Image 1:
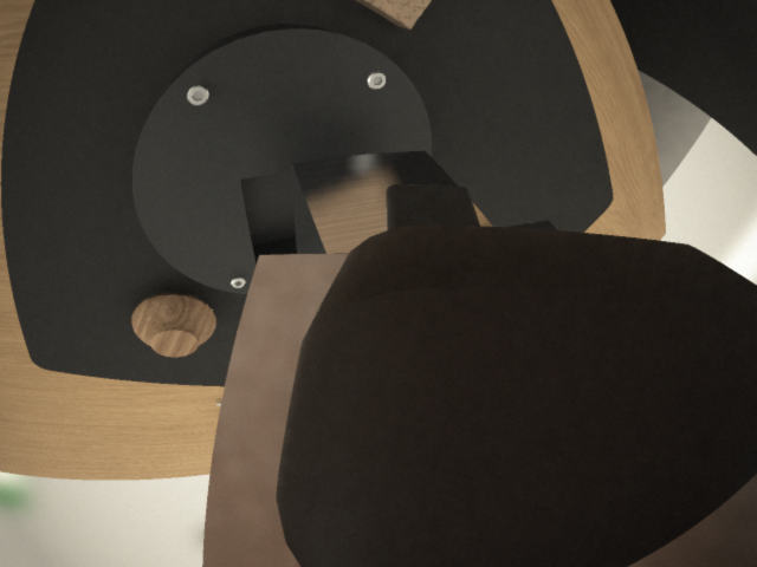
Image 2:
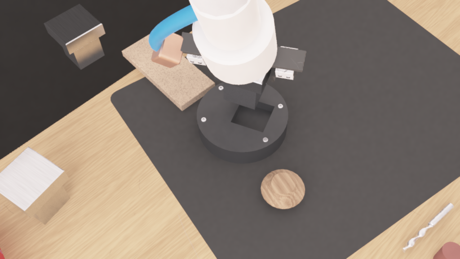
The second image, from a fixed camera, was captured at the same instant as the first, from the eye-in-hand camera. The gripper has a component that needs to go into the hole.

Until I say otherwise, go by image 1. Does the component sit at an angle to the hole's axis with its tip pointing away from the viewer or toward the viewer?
Toward
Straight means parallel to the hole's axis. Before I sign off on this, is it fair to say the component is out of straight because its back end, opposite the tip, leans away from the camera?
Yes
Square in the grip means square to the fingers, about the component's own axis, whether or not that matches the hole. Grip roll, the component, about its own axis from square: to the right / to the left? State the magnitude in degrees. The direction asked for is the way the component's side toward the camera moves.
Right, 7 deg
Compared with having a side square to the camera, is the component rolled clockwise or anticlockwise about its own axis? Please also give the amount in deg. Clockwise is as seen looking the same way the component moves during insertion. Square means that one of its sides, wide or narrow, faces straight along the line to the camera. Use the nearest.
Clockwise, 27 deg
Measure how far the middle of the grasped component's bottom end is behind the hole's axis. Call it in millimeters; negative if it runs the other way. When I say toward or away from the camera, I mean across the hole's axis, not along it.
-9.3
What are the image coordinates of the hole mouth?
[302, 216]
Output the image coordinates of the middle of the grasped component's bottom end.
[355, 207]
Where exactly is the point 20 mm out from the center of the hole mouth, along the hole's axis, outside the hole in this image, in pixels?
[316, 254]
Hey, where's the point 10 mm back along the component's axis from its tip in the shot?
[367, 229]
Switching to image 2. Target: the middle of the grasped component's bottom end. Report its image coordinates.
[244, 92]
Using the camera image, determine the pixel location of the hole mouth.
[252, 114]
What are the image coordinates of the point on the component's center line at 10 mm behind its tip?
[245, 87]
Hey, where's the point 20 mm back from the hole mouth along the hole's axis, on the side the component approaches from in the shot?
[253, 103]
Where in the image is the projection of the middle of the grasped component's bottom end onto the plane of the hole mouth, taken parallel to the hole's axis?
[245, 102]
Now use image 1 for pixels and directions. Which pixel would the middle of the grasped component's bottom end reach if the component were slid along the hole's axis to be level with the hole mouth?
[338, 177]
